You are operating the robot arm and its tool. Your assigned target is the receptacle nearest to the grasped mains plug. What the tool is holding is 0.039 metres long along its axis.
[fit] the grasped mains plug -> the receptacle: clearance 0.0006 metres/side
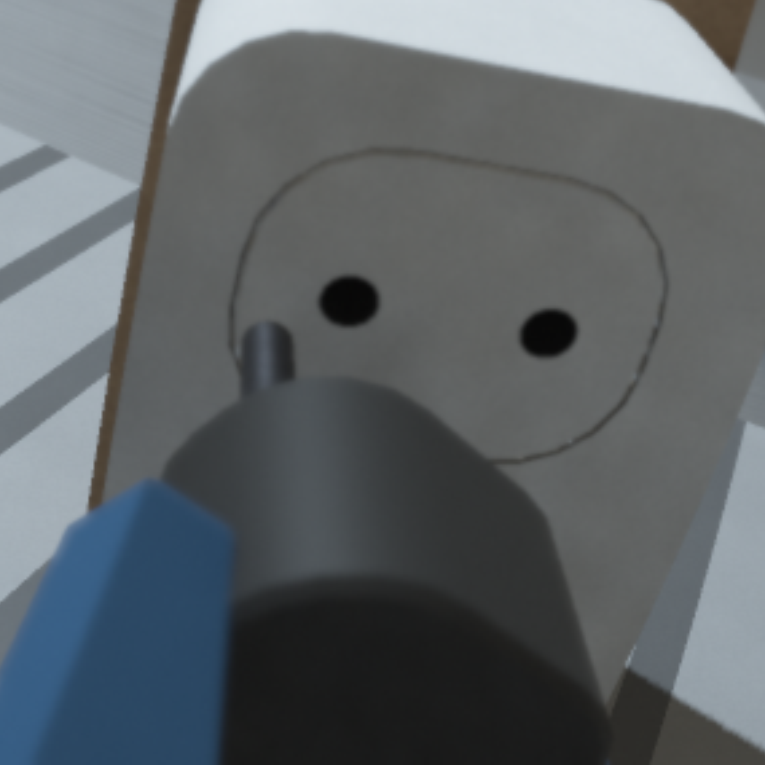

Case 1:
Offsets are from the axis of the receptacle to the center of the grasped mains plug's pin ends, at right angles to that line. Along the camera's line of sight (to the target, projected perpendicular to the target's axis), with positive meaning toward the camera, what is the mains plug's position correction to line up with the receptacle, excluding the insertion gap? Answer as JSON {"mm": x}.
{"mm": 2.4}
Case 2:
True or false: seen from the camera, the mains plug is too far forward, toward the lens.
False
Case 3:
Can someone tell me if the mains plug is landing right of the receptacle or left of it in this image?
It's landing left of it.
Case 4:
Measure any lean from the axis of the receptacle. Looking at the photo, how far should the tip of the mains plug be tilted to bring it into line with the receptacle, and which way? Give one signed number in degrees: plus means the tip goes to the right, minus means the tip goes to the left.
2°
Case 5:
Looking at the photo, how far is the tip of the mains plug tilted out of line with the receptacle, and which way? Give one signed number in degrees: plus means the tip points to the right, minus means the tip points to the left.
-2°
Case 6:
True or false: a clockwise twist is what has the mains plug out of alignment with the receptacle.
True
